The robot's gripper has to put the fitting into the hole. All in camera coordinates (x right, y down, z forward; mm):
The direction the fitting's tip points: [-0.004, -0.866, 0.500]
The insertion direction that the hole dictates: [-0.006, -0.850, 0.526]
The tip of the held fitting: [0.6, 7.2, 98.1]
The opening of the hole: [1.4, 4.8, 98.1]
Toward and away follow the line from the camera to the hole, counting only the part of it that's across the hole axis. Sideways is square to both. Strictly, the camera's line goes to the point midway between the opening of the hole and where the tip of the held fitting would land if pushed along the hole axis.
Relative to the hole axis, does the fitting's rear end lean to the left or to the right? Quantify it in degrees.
left, 0.2°
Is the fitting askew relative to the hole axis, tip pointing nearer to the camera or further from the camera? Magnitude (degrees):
nearer, 1.8°
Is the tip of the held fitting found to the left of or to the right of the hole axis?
left
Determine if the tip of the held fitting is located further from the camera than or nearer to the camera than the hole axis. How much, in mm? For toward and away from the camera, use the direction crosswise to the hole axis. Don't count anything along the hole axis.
further, 1.3 mm
